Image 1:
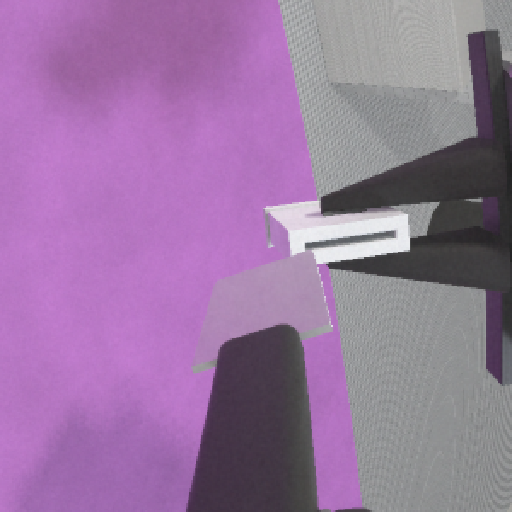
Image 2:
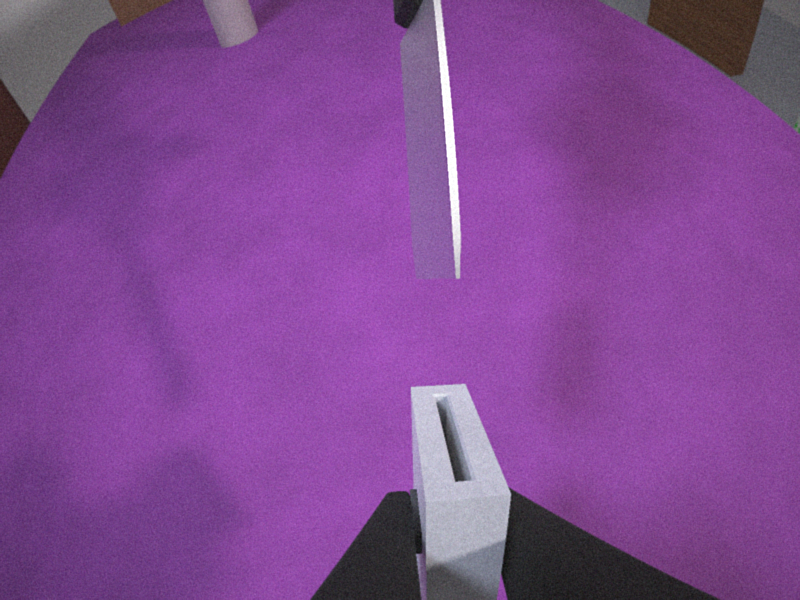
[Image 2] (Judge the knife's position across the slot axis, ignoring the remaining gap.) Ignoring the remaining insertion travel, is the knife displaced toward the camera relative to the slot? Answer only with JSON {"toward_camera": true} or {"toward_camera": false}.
{"toward_camera": false}
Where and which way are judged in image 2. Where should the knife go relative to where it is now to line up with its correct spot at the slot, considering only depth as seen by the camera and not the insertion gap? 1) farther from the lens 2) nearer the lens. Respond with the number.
2
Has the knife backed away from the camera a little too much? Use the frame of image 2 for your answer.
Yes
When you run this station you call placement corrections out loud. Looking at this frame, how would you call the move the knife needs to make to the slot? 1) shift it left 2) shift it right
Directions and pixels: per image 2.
2
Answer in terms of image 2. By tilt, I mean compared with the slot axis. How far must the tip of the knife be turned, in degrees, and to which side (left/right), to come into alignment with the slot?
2 degrees, left
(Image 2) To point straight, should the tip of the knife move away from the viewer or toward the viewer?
away
